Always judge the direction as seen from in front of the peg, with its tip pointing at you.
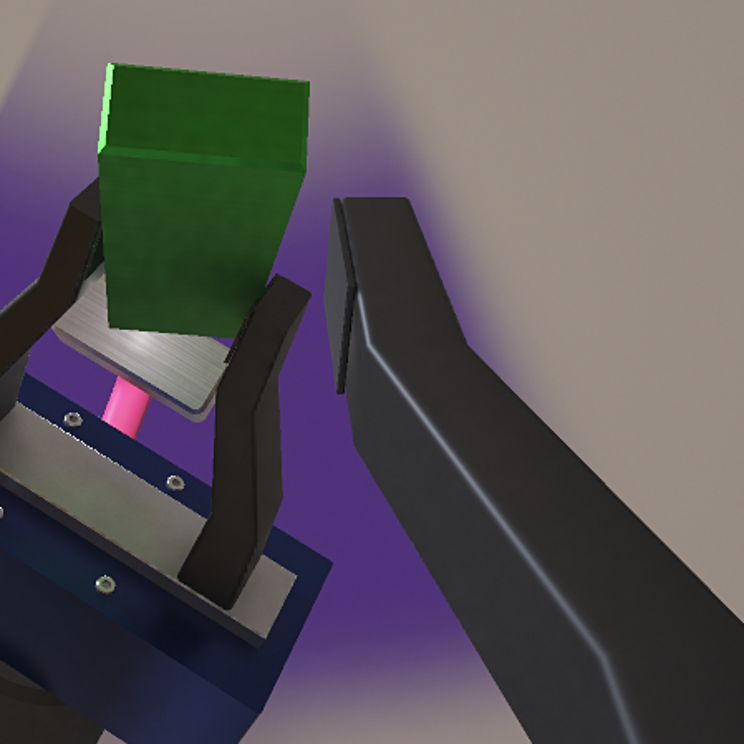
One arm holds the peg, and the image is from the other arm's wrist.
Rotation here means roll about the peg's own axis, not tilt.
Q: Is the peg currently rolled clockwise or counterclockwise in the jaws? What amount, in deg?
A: 27.3° counterclockwise
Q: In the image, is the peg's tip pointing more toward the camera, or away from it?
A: toward
